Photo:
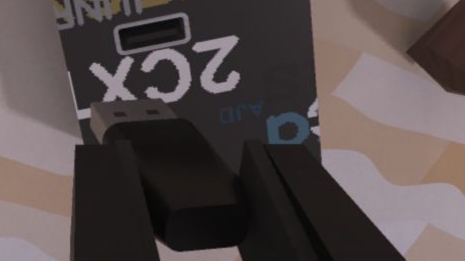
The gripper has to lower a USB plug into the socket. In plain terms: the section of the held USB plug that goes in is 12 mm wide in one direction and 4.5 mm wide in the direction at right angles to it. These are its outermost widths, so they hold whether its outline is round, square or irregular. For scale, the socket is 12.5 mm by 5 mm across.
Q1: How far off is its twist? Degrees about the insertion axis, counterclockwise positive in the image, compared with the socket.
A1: -12.9
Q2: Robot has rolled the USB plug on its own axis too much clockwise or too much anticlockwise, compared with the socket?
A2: clockwise
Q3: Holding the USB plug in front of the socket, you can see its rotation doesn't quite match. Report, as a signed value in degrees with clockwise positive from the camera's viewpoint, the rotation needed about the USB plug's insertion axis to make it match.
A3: -12.9 degrees
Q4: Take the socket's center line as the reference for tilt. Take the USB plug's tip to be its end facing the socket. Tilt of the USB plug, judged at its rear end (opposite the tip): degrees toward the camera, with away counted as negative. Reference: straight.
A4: 7.7°
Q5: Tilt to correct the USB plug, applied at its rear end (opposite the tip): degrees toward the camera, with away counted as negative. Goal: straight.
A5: -7.7°
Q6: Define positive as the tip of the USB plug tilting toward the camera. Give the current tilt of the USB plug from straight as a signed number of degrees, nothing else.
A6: -7.7
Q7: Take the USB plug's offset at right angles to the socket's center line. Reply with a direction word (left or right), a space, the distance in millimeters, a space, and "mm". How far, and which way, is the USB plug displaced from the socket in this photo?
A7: left 8 mm
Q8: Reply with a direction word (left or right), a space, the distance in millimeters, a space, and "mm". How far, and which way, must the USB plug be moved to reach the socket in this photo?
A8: right 8 mm
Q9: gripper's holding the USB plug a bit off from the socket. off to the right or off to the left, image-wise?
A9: to the left
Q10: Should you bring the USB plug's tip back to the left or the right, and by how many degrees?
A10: The right, 10.3°
